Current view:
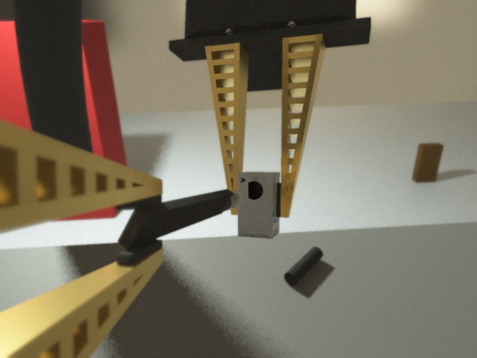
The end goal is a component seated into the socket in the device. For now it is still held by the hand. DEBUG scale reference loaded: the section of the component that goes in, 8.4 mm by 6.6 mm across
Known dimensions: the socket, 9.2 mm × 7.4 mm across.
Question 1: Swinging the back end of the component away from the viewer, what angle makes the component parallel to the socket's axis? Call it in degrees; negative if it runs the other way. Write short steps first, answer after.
Tip at [231, 199]
50 mm back along its center line: [182, 213]
If it were straight, that would be at [182, 213]
The difference has a component of 0.0 px away from the viewer
At about 2.71 px/mm, that's 0.0 / 2.71 = 0.0 mm
Its back end leans asin(0.0 / 50) = 0° that way
Final answer: 0
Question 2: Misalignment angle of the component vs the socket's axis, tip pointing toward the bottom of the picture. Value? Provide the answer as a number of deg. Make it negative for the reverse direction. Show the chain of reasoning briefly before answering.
Tip at [231, 199]
50 mm back along its center line: [182, 213]
If it were straight, that would be at [182, 213]
The difference has a component of 0.6 px toward the bottom of the picture
At about 3.03 px/mm, that's 0.6 / 3.03 = 0.2 mm
Its back end leans asin(0.2 / 50) = 0° that way
Final answer: 0
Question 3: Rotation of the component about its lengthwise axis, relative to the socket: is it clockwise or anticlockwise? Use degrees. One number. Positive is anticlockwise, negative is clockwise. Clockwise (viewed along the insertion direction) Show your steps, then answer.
Across its tip, its midline runs from [226, 195] to [237, 202]
Matched to the socket, that would run from [225, 198] to [238, 199]
So it's rolled about 31° clockwise
Final answer: -31
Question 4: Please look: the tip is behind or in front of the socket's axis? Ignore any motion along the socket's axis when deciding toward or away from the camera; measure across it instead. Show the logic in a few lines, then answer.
Tip at [231, 199], socket at [253, 190]
Gap along the axis ≈ 18.2 mm
Pushed straight in, it lands at [243, 195]
Its miss has a component of 11.6 px away from the viewer
Scale that way ≈ 1.86 px/mm
Offset = 11.6 / 1.86 = 6.2 mm
Final answer: Behind
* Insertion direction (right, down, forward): [0.31, -0.04, 0.95]
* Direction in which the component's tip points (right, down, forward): [0.31, -0.04, 0.95]
